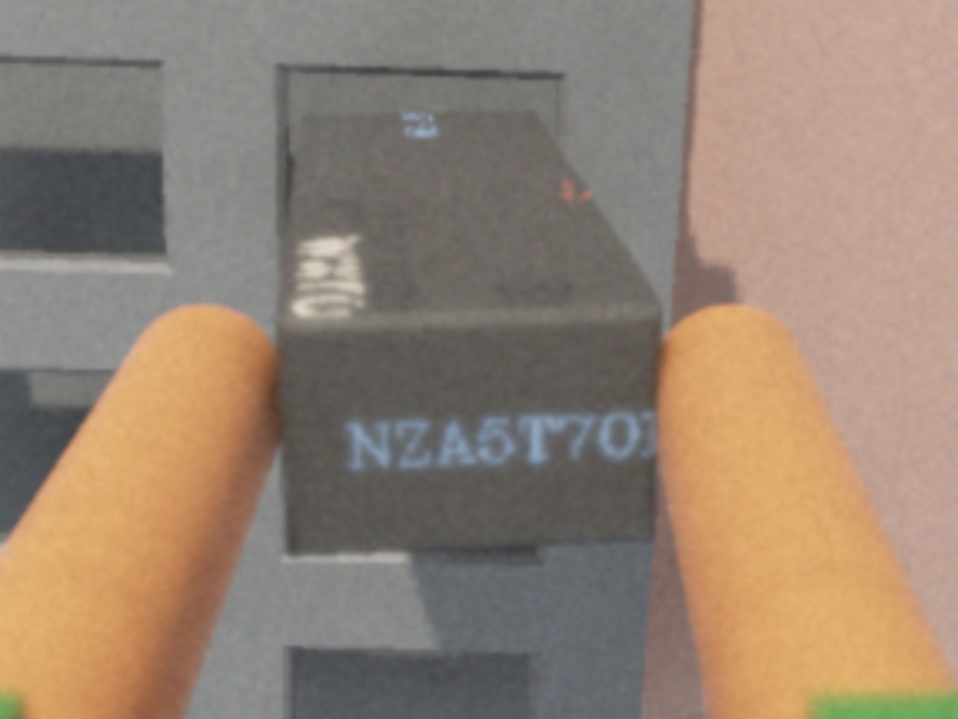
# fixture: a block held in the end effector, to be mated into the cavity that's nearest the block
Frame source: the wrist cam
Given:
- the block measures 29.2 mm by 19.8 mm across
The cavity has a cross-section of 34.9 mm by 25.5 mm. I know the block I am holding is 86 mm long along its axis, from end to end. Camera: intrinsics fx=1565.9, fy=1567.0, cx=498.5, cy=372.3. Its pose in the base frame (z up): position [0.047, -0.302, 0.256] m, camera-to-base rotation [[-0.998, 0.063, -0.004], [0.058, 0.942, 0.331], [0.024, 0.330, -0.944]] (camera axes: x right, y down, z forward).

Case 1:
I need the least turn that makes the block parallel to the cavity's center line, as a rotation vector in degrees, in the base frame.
[0, 4, 0]
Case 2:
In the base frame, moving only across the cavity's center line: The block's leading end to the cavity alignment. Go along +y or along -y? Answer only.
-y
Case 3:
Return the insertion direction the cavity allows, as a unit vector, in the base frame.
[0.00, 0.00, -1.00]
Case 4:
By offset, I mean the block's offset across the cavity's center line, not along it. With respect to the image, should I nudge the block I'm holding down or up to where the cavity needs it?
up
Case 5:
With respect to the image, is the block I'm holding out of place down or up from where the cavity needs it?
down
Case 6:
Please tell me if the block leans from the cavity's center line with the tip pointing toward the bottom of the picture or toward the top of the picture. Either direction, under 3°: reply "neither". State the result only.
neither
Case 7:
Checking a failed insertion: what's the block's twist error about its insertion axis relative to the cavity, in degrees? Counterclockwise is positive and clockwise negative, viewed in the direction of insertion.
2.3°
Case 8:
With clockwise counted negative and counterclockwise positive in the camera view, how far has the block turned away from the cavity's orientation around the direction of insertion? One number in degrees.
+2.3°
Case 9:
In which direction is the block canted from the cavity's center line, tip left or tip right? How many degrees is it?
4.0° left
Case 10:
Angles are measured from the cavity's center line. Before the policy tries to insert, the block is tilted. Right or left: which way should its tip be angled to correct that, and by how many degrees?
Right, 4.0 degrees
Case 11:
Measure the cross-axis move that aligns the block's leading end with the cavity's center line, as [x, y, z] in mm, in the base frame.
[0.0, -1.1, 0.0]
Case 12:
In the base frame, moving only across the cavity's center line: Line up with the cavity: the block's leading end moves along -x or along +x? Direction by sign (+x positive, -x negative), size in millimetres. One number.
0.0
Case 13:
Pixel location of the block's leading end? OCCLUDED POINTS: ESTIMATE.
(420, 188)
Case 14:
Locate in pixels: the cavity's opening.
(420, 176)
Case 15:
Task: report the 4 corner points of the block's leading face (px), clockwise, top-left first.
(309, 121), (527, 116), (526, 253), (316, 259)
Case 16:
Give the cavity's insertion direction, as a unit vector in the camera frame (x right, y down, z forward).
[-0.02, -0.33, 0.94]
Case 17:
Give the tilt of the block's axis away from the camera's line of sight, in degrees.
13.0
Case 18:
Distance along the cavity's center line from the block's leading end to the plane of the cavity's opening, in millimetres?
Hard to tell when looking along the axis: roughly 0 to 17 mm. A side view would settle it.
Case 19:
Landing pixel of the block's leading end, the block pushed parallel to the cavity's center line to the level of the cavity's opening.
(421, 185)
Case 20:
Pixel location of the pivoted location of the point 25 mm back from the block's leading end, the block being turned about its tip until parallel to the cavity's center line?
(415, 237)
